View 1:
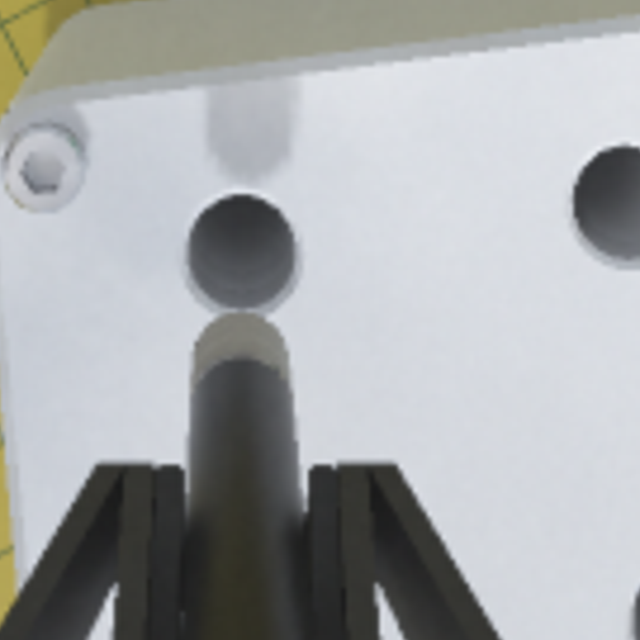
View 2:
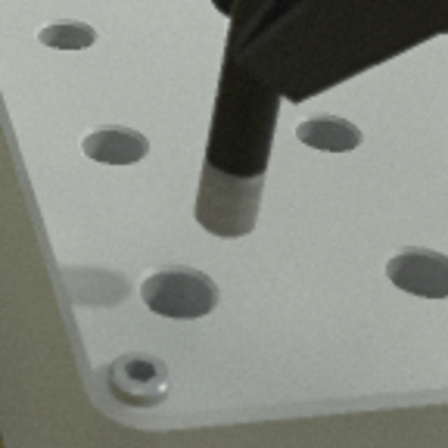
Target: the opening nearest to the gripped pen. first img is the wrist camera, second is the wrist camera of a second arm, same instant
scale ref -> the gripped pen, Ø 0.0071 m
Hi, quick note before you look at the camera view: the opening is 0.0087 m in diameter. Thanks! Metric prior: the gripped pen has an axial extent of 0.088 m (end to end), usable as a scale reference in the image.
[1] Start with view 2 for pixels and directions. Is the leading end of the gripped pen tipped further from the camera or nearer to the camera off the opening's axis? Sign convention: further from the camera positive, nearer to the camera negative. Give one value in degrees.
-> -2

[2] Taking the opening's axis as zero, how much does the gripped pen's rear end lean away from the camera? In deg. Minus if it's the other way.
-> +2

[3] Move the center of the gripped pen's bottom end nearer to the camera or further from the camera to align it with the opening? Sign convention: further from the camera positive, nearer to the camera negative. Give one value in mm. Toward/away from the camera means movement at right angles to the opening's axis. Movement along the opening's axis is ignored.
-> -1.0

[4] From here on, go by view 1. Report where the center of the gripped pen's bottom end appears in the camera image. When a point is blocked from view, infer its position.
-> (240,357)

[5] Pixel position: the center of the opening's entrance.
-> (241,254)

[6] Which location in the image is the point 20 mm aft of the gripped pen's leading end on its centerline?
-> (244,497)

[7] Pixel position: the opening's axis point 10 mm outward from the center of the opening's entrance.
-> (241,296)

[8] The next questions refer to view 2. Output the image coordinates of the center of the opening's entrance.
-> (177,290)

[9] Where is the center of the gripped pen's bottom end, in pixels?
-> (223,224)

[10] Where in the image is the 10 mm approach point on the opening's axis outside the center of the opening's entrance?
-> (185,218)

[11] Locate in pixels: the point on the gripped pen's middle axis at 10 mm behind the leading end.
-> (238,149)

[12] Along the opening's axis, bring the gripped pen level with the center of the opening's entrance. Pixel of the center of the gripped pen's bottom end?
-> (214,291)

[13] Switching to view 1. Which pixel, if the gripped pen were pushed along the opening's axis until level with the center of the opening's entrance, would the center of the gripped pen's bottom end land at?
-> (240,313)

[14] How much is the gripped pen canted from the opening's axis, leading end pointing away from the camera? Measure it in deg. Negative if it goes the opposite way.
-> -3
